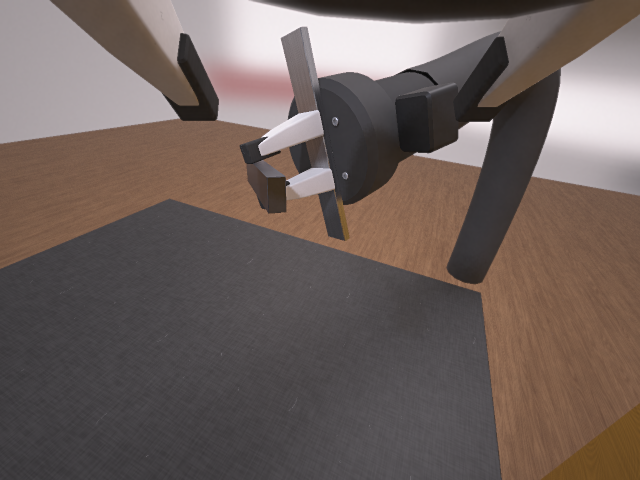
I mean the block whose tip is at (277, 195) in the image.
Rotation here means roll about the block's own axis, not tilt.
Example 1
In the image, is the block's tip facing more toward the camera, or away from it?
Toward

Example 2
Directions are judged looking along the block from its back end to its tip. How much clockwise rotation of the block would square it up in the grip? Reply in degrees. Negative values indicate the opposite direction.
+15

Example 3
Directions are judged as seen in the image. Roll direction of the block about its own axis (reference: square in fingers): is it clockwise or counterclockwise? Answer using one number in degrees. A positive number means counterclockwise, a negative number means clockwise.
-15

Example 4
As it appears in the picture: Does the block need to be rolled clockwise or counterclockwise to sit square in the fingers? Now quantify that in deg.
15° counterclockwise
